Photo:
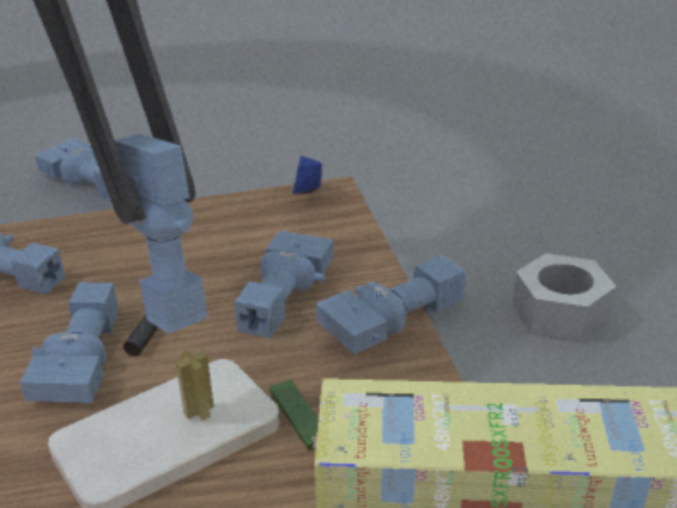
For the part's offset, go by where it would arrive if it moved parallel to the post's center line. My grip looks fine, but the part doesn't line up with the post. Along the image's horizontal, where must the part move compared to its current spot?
To the right of it.
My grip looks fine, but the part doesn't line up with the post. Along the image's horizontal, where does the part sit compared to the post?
To the left of it.
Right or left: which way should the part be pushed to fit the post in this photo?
It should be pushed to the right.
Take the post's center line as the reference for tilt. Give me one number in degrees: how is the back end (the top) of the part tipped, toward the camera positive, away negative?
-11°
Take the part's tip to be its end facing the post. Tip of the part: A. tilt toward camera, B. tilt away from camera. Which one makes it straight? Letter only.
B
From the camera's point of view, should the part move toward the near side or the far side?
Toward the near side.
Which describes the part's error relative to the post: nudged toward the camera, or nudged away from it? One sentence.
It's nudged away from the camera.
